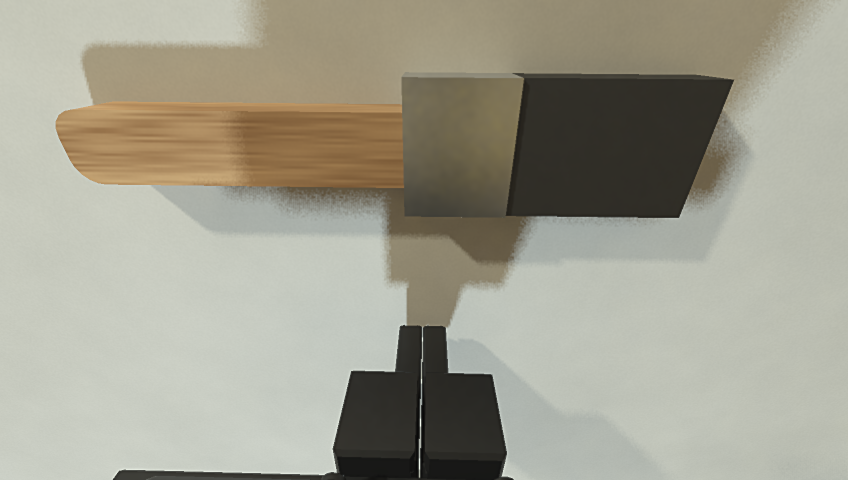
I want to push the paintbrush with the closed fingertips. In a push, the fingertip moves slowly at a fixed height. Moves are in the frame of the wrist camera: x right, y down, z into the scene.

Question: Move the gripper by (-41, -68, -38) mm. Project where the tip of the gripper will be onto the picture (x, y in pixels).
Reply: (248, 99)

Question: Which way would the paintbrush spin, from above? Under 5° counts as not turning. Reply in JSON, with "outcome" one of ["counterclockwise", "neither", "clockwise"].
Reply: {"outcome": "clockwise"}

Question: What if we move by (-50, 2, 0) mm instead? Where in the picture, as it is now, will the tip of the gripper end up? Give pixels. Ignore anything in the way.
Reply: (277, 348)
